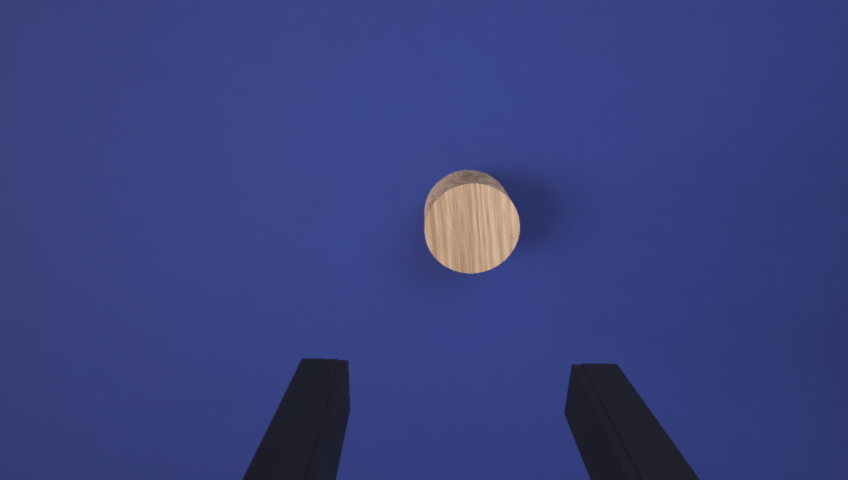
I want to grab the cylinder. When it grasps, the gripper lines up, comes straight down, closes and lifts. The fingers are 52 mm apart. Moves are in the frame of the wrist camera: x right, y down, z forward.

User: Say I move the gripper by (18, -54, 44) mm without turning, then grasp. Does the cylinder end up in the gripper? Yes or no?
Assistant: No
